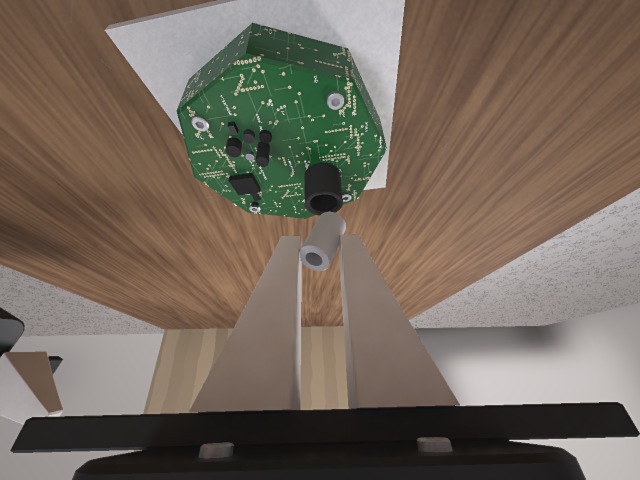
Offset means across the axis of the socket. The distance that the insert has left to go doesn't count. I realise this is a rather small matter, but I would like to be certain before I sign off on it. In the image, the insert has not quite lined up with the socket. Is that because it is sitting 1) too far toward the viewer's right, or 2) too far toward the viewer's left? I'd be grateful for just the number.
1
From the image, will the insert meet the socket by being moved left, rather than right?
Yes
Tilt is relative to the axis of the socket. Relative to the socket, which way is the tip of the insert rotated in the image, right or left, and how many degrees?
Right, 20 degrees
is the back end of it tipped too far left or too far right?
left
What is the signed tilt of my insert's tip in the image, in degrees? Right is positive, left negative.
20°
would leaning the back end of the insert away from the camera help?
yes
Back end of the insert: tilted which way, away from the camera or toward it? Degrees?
Toward the camera, 21°
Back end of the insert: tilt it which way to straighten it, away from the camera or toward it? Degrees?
Away from the camera, 21°
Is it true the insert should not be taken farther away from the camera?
No
